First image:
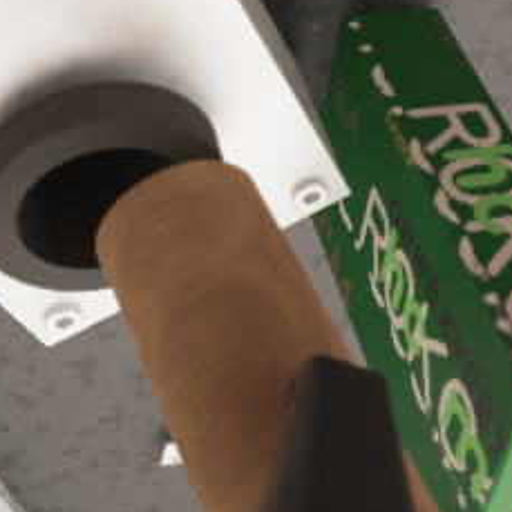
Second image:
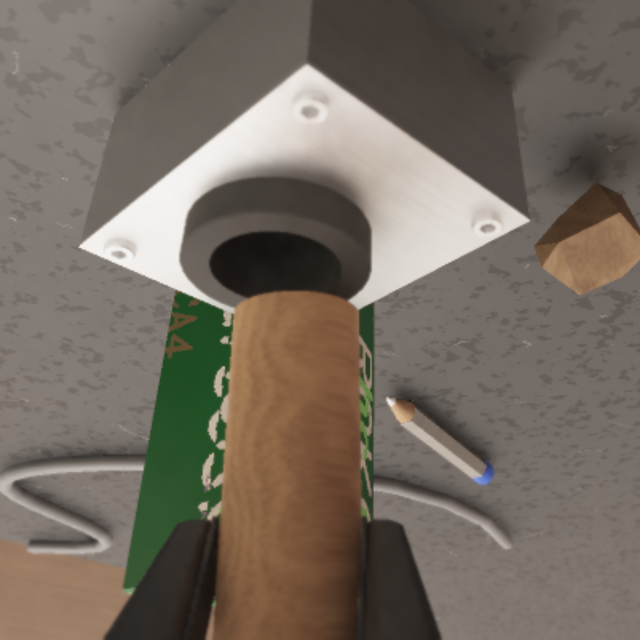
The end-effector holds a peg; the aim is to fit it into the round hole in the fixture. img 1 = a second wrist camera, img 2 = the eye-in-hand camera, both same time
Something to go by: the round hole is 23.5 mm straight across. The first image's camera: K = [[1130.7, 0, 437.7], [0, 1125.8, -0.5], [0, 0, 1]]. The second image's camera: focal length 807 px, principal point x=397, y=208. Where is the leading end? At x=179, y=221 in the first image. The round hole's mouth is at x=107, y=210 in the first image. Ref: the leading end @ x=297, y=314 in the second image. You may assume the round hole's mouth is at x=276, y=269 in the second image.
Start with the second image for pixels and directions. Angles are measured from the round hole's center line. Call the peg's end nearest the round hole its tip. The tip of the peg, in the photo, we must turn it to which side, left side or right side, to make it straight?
right

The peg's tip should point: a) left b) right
b

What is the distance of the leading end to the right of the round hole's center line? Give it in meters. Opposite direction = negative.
0.0044

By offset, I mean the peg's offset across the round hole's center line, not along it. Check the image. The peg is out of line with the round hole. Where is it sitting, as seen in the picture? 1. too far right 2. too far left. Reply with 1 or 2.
1

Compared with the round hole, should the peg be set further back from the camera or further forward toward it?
Further forward

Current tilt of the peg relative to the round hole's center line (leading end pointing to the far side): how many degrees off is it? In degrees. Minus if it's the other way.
-8.6

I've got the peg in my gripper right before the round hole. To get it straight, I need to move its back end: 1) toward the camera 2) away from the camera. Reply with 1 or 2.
1
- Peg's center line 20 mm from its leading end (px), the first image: x=234, y=336
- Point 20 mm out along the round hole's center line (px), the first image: x=131, y=328
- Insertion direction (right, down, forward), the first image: [-0.36, -0.59, 0.72]
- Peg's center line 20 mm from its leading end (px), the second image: x=294, y=425
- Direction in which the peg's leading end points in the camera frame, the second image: [-0.03, -0.88, 0.47]
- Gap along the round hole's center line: 0.0045 m
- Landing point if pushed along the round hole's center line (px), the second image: x=298, y=293
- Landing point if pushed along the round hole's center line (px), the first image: x=173, y=197
